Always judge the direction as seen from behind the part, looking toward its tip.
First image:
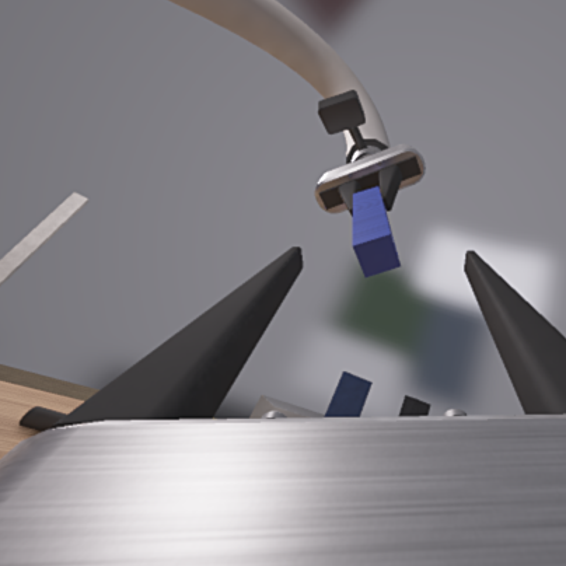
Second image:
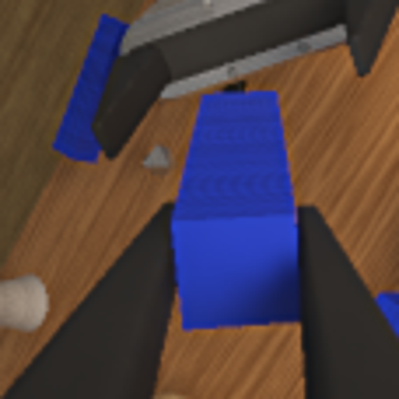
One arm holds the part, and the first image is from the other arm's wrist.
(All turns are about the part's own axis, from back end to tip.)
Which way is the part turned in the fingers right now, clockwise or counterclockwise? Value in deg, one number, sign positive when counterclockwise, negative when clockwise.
4
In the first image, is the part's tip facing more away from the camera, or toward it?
toward
